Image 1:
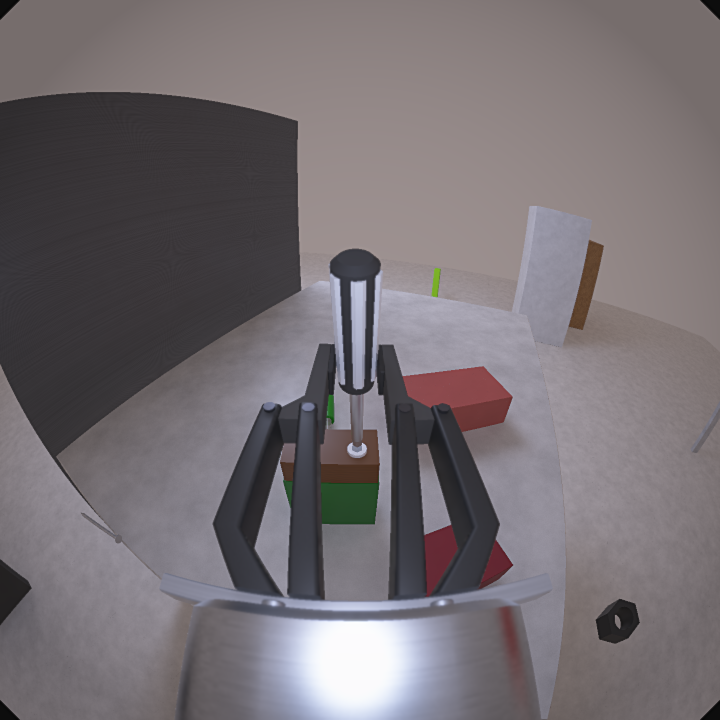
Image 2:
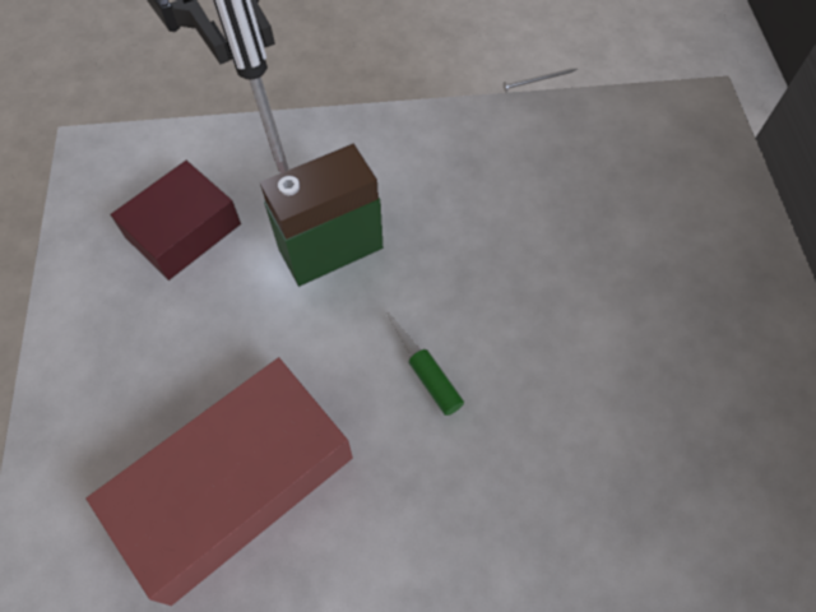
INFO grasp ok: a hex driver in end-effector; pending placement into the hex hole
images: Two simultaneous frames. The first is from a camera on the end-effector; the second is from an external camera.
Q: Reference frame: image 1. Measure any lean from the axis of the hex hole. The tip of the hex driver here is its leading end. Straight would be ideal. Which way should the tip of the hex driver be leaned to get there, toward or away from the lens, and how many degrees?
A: Toward the lens, 18°
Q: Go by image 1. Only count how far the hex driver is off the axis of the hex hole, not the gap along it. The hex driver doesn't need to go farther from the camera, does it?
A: Yes, it does.
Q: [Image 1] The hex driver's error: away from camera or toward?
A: Toward the camera.
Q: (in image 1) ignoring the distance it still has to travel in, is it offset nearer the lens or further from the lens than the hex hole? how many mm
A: nearer the lens, 4.8 mm
